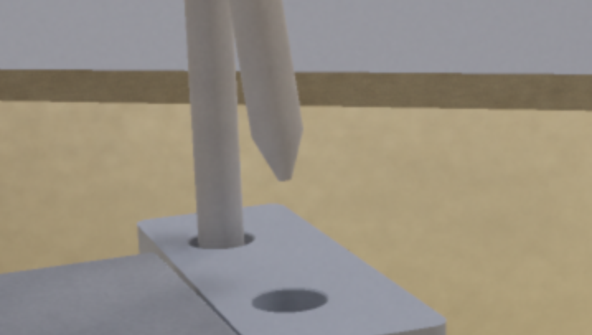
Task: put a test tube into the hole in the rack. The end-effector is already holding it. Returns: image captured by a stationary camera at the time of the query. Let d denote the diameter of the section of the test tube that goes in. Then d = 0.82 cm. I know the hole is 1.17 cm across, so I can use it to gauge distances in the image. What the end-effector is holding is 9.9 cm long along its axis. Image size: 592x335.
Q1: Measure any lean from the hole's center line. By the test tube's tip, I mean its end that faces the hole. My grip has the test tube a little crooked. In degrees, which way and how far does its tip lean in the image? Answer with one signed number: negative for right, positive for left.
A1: -7°

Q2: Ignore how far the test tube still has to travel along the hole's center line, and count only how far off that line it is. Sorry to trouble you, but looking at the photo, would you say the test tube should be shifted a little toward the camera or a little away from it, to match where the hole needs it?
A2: toward

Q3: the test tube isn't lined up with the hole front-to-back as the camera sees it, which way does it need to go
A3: forward, toward the camera

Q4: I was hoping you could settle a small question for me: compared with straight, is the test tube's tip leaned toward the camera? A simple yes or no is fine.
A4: Yes

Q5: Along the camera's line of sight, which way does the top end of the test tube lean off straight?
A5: Away from the camera

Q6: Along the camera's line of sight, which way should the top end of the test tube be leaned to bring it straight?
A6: Toward the camera
